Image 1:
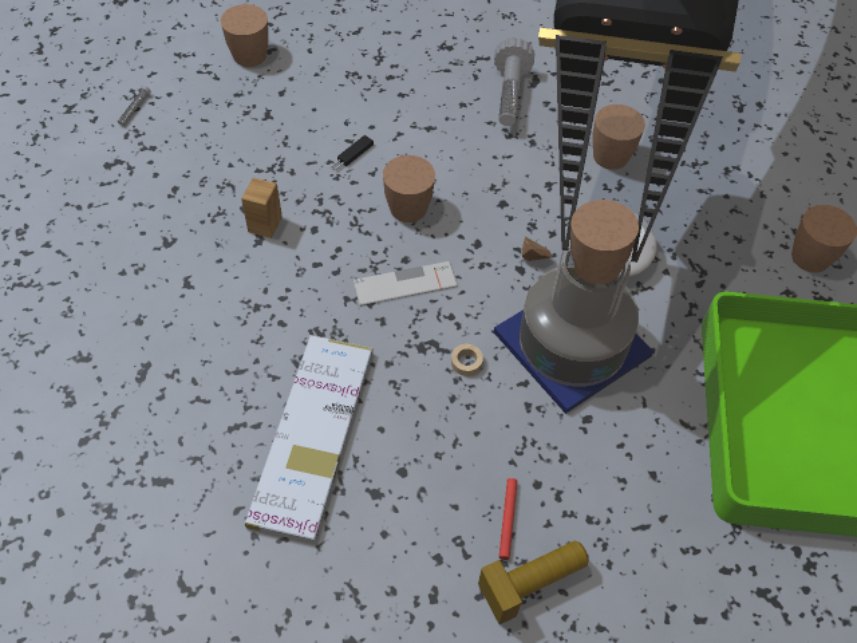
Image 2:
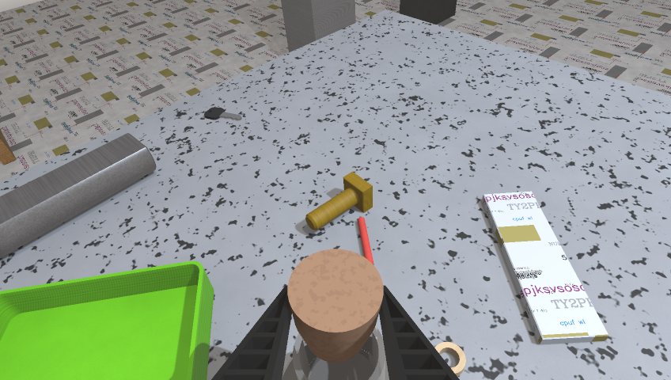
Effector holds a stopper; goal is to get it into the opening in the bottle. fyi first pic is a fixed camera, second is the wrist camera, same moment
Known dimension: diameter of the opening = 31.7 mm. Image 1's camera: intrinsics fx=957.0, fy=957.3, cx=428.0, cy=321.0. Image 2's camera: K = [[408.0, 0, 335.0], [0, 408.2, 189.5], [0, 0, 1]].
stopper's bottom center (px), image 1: (597, 265)
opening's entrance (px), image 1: (595, 263)
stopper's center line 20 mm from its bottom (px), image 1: (601, 241)
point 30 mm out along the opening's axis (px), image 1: (605, 227)
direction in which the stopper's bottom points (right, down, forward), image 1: [0.04, 0.57, 0.82]
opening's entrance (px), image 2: (338, 351)
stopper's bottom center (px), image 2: (335, 332)
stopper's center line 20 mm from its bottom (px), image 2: (335, 306)
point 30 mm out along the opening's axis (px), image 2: (333, 312)
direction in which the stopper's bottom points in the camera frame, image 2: [0.00, 0.72, 0.70]
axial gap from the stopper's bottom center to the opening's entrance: 5 mm
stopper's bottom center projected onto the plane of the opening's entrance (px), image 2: (336, 338)
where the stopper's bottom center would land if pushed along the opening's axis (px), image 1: (595, 271)
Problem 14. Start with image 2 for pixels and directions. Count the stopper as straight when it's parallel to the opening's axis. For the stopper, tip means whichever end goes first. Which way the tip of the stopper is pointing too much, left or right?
It points too much to the left.
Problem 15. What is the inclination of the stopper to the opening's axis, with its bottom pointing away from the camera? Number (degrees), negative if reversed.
+1
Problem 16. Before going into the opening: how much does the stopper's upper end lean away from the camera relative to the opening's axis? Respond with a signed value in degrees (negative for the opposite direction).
-1
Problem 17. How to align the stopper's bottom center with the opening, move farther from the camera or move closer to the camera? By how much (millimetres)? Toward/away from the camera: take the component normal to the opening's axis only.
5 mm closer
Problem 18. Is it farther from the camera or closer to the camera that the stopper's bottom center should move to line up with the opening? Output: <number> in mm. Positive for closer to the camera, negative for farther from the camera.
+5
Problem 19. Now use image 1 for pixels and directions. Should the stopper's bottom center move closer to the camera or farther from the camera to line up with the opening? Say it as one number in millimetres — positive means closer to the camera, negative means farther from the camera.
-5
